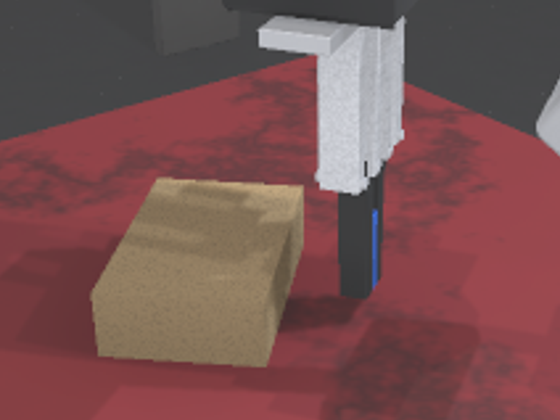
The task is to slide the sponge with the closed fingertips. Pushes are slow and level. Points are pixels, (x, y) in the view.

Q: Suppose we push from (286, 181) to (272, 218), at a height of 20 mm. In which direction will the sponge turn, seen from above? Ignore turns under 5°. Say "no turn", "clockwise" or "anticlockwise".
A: clockwise
